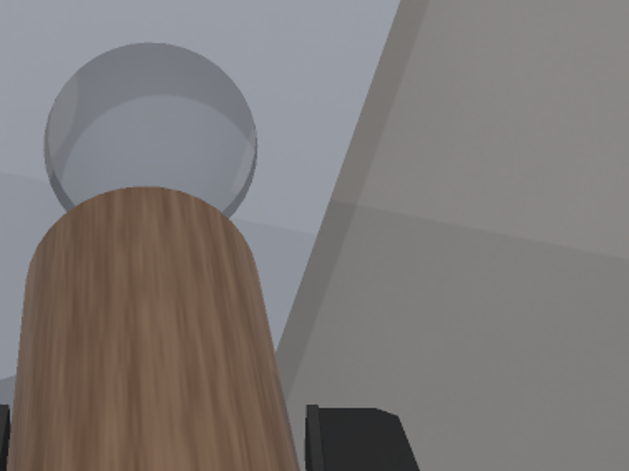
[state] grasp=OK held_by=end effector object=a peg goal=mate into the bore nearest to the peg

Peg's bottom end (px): (142, 293)
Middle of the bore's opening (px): (150, 148)
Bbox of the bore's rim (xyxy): [44, 42, 257, 252]
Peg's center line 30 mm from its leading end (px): (151, 451)
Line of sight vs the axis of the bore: 13 degrees
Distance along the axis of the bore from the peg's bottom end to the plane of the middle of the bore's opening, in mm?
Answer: Hard to tell from nearly end-on: probably 25 to 46 mm. A look from the side would help.
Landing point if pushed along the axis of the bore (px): (151, 215)
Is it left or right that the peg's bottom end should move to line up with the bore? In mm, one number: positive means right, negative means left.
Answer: -0.1
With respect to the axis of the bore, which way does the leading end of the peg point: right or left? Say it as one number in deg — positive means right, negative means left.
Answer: -4
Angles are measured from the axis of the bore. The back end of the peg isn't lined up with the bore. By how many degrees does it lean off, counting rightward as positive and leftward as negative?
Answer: +4°
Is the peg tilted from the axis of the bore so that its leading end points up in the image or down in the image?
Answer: Up
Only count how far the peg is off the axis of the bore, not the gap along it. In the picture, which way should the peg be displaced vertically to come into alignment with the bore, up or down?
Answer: Up
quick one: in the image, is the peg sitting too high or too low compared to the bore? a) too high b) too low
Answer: b
